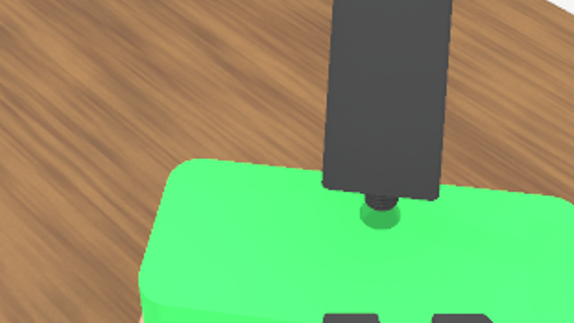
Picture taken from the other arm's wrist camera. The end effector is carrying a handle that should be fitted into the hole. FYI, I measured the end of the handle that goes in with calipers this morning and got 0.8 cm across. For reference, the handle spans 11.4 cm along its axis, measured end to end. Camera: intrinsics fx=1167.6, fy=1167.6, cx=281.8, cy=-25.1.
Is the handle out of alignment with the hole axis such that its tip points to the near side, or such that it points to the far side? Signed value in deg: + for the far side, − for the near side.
0.0
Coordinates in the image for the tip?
[381, 198]
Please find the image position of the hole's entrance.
[380, 212]
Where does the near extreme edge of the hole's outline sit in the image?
[379, 229]
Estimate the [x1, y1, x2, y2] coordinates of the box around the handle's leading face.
[364, 186, 398, 212]
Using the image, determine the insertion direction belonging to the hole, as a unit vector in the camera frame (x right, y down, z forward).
[0.01, 0.79, 0.62]
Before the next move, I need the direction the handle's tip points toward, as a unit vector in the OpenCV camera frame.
[0.01, 0.79, 0.62]
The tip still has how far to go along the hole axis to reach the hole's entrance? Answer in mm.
4.8 mm
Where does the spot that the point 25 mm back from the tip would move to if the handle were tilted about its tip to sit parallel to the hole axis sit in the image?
[386, 121]
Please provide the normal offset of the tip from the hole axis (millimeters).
0.0 mm
